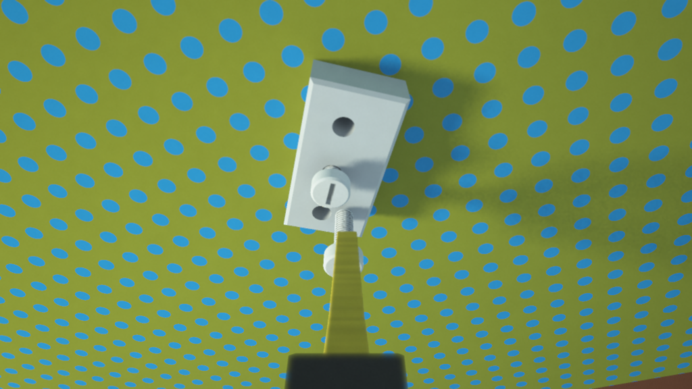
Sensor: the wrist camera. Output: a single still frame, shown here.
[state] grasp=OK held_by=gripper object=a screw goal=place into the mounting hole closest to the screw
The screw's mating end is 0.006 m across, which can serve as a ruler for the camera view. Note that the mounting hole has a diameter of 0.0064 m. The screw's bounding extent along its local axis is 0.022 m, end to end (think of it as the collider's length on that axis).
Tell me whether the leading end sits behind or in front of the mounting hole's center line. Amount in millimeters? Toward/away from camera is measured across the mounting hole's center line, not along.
0.6 mm in front
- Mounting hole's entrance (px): [321, 213]
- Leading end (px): [344, 215]
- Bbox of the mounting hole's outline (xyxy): [312, 205, 331, 220]
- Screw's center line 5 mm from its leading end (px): [344, 226]
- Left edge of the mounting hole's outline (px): [312, 212]
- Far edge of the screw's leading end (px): [343, 222]
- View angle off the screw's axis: 42 degrees
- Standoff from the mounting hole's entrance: 1.4 mm
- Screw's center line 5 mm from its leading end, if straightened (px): [344, 226]
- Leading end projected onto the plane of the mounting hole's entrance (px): [344, 212]
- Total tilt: 0 degrees
